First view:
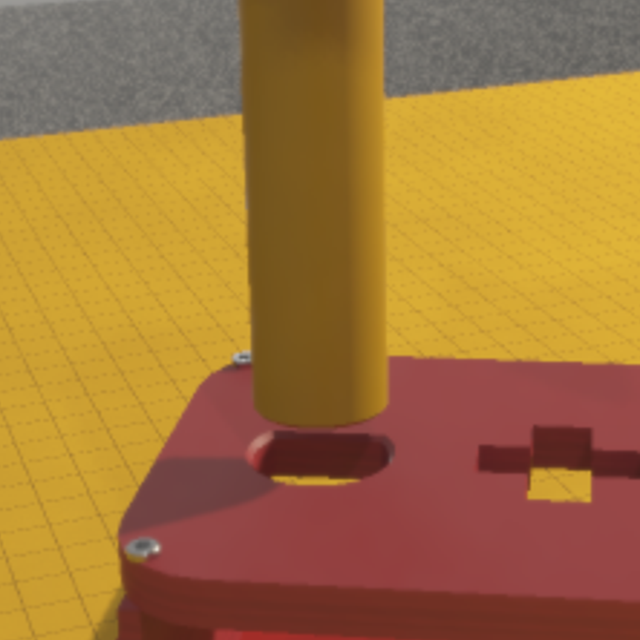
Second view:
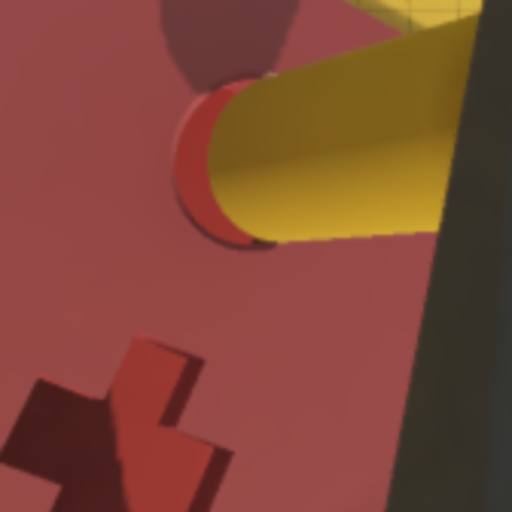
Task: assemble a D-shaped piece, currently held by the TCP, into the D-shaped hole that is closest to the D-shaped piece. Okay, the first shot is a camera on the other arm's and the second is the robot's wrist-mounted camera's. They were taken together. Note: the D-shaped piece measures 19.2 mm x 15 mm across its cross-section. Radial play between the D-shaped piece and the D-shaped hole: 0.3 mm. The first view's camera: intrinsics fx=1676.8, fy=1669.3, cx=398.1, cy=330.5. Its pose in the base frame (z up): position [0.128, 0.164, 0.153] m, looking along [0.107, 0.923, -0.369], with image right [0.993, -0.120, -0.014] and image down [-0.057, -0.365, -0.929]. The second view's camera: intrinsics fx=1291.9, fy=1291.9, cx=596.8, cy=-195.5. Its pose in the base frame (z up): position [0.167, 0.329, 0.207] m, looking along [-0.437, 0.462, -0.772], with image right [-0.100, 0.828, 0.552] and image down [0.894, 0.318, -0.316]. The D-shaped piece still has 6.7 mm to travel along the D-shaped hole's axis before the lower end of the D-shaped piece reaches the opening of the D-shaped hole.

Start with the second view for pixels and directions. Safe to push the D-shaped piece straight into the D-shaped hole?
No. Swing the D-shaped piece's rear end 2° toward the top of the picture and 3° nearer to the camera, pivoting on its tip. Turn it 4° clockwise, as seen from its rear end. Move the D-shaped piece 0.05 cm toward the top of the picture and 0.06 cm nearer to the camera. Then slide it straight in.
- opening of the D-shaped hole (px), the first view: [320, 451]
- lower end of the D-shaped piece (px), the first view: [320, 407]
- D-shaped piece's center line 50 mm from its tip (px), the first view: [312, 57]
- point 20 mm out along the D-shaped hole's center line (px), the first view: [316, 322]
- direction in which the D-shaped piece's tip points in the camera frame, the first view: [0.01, 0.95, 0.31]
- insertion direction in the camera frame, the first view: [0.01, 0.93, 0.37]
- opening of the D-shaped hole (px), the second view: [258, 159]
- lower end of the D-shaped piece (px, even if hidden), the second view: [283, 156]
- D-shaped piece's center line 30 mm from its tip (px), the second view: [409, 133]
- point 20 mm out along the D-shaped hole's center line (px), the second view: [321, 140]
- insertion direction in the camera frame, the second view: [-0.55, 0.32, 0.77]
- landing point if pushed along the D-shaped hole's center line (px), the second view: [263, 162]
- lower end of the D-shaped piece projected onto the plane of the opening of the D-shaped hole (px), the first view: [322, 449]
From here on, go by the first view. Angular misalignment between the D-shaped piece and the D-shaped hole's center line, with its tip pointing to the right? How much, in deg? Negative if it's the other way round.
-1
